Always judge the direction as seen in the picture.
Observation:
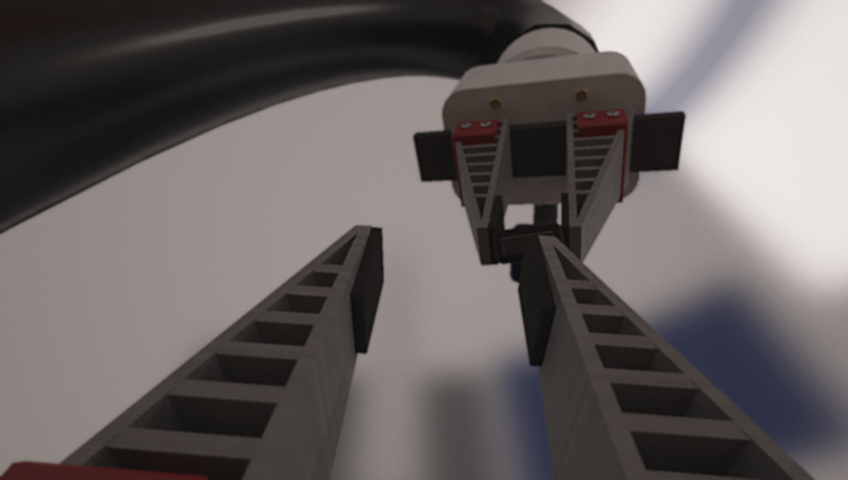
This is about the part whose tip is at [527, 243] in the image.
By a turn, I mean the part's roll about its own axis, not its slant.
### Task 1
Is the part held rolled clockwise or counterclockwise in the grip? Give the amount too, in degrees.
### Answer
Counterclockwise, 8°

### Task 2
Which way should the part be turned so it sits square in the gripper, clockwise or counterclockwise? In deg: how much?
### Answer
Clockwise, 8°
